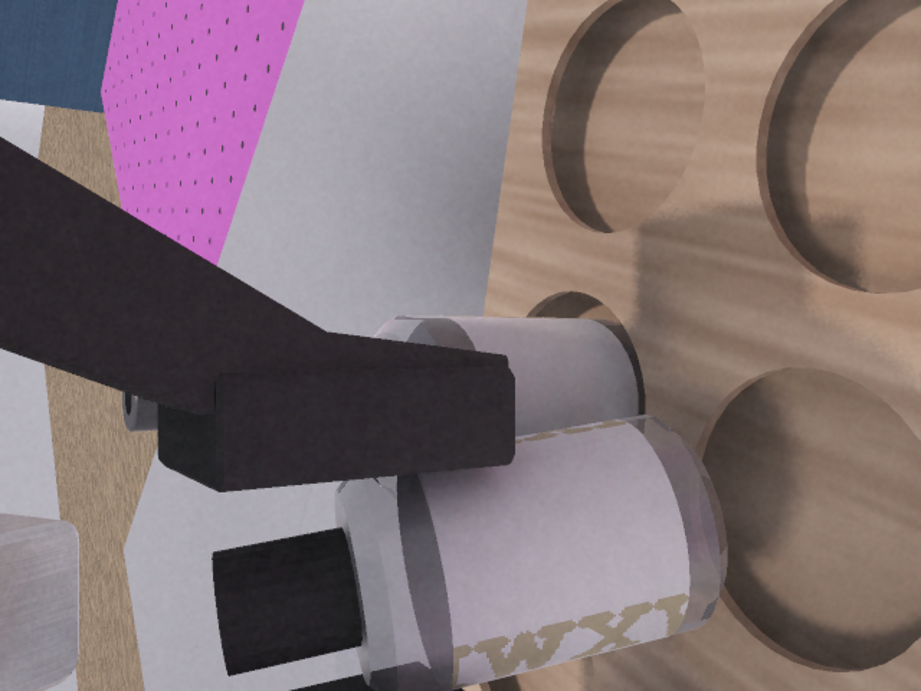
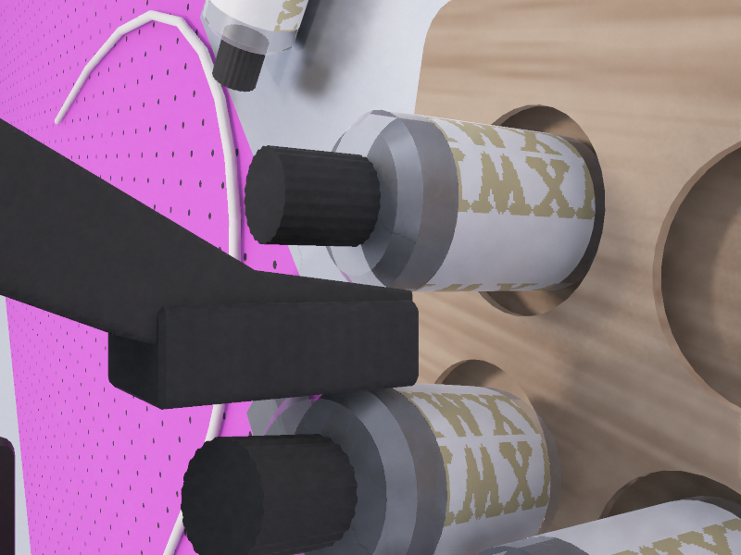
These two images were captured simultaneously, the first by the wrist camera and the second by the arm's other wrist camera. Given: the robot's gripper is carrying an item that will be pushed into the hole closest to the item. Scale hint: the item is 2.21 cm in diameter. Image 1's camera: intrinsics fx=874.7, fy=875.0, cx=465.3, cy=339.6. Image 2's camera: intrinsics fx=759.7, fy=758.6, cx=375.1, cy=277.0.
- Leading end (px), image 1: [679, 516]
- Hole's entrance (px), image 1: [801, 516]
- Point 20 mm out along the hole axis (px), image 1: [654, 541]
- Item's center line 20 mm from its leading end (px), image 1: [498, 554]
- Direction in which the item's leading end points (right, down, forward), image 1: [0.96, -0.14, 0.25]
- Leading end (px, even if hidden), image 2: [491, 470]
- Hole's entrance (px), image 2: [478, 457]
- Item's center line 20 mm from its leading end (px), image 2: [402, 480]
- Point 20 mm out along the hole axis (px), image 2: [365, 476]
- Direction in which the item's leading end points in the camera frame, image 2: [0.62, 0.14, 0.77]
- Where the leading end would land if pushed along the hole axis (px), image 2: [526, 464]
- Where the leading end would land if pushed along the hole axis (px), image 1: [721, 510]
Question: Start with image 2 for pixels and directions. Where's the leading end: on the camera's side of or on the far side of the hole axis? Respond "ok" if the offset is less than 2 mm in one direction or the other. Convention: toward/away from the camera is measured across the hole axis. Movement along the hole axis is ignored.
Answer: Camera's side
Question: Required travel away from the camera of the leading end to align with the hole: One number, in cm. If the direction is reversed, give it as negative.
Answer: 1.00
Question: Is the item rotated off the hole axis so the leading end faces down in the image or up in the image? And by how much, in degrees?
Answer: 2° down
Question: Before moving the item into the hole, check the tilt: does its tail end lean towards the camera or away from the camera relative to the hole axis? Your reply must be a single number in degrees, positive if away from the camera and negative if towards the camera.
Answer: -20
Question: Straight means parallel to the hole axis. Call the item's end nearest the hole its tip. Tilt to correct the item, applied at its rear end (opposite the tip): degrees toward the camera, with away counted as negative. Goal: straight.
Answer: -20°
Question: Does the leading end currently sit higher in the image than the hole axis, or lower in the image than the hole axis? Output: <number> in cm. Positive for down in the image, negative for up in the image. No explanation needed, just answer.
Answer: 0.21
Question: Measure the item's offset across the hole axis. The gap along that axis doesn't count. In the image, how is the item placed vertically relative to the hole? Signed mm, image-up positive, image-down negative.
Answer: -2.1 mm
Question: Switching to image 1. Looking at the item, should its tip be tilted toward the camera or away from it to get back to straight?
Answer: away
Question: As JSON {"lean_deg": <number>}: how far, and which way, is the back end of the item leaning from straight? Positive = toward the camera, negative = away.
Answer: {"lean_deg": -20}
